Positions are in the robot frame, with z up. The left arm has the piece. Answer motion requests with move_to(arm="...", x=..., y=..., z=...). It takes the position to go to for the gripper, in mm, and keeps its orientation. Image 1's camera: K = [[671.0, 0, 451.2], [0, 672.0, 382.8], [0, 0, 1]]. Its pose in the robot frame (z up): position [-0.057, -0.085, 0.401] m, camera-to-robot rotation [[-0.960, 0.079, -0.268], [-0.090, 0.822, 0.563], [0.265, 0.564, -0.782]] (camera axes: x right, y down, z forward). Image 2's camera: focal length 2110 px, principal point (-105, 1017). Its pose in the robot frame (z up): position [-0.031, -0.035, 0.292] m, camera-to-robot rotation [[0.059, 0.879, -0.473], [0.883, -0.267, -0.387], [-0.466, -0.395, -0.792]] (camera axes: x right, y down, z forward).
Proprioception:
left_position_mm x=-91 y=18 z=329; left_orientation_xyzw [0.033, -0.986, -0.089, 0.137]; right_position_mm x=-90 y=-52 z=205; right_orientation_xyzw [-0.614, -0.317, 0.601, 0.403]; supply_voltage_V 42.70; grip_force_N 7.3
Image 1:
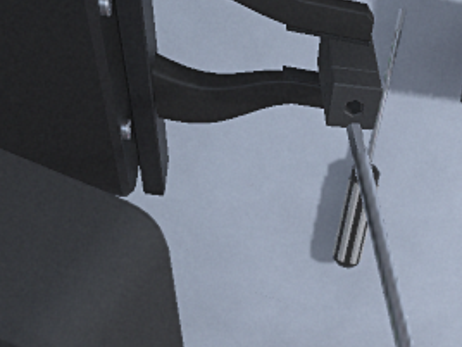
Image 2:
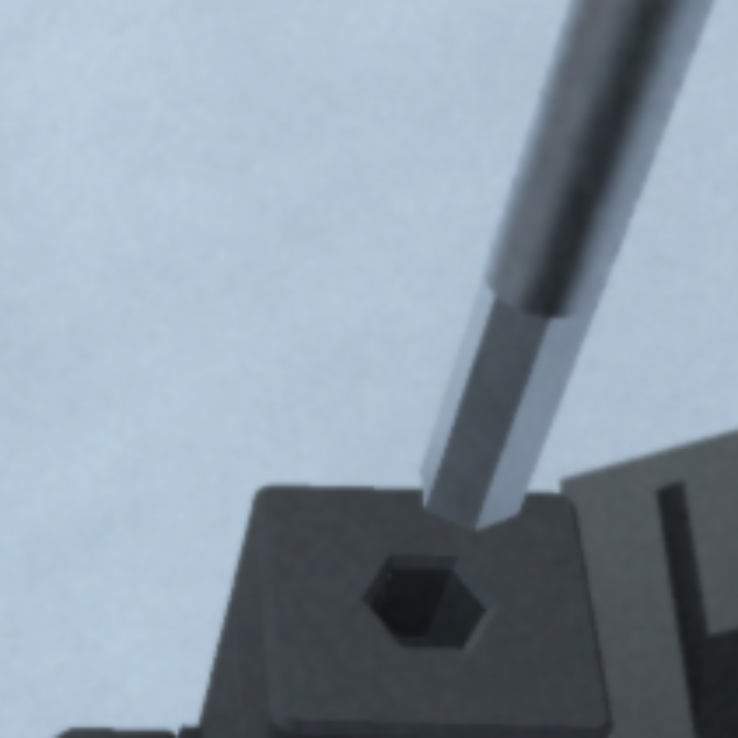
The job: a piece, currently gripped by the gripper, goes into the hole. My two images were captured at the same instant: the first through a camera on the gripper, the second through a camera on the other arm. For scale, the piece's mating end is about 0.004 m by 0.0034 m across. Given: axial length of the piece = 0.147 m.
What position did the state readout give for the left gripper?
x=-91 y=18 z=329
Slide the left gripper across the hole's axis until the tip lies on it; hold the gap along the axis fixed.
move_to(arm="left", x=-92, y=19, z=329)
